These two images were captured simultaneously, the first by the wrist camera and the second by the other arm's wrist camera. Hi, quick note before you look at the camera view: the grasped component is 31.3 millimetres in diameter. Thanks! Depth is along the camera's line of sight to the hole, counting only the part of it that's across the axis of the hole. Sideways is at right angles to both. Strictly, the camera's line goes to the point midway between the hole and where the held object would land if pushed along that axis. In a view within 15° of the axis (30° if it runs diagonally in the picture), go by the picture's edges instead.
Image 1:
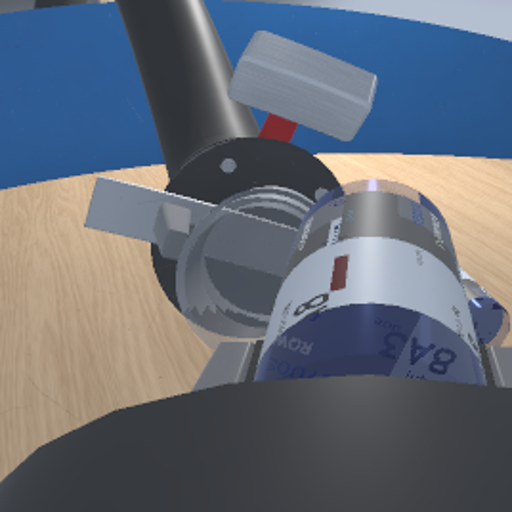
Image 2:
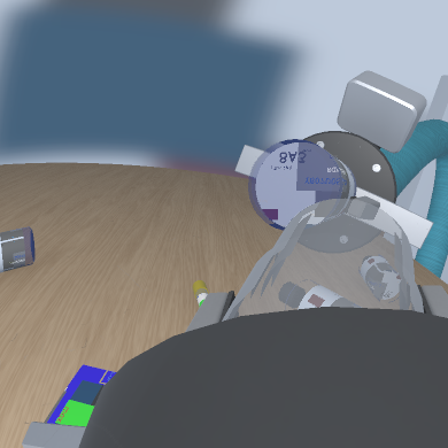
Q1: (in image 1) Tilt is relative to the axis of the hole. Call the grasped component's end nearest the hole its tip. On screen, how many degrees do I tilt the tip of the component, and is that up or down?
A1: 17.3°, down
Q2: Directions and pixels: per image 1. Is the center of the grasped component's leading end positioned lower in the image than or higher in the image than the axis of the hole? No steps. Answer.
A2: higher
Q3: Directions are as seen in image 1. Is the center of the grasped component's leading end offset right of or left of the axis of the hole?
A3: right
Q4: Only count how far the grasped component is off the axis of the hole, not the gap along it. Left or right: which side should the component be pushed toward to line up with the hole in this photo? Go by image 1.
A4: left
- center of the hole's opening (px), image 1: (258, 281)
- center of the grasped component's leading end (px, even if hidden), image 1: (373, 248)
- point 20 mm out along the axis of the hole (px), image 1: (252, 299)
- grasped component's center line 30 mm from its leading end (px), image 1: (371, 328)
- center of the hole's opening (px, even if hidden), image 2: (344, 262)
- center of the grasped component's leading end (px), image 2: (290, 184)
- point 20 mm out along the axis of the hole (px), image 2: (351, 233)
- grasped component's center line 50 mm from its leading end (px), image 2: (320, 188)
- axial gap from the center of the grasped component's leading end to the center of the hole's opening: 18.7 mm
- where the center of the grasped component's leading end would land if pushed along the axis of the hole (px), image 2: (273, 205)
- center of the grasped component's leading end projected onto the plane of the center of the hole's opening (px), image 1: (363, 238)
